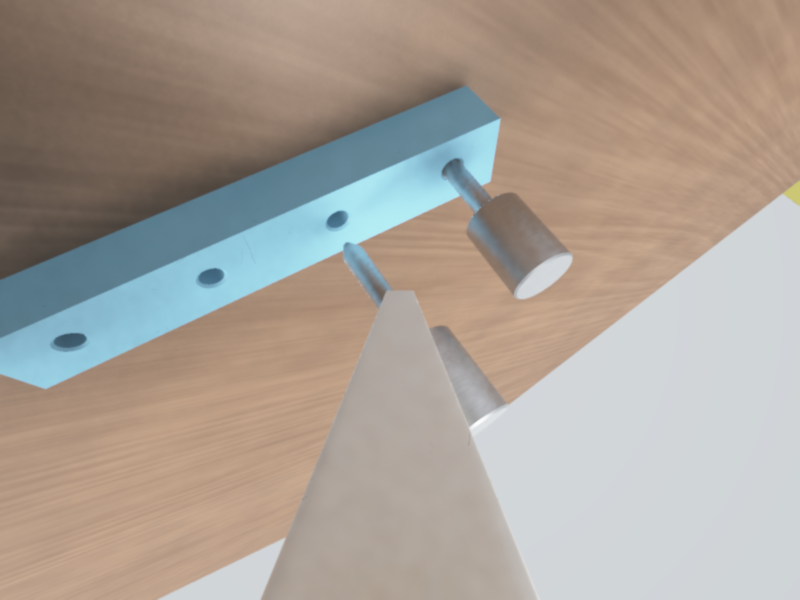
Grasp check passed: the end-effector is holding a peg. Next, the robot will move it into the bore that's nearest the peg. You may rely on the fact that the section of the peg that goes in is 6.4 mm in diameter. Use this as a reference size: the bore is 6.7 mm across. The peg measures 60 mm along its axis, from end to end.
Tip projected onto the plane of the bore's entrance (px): [336, 228]
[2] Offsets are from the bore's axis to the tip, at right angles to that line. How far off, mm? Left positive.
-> 1.5 mm
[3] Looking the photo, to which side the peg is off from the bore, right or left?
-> Left
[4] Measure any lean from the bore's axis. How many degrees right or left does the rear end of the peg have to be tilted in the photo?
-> 4° left.
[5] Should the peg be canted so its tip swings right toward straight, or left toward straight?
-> Right
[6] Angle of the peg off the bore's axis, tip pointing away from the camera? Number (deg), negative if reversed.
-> -1
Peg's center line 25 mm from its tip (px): [393, 311]
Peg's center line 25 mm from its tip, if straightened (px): [386, 314]
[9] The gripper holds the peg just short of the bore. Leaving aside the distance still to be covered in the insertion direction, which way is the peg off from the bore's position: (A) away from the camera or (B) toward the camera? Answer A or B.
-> A
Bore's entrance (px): [338, 221]
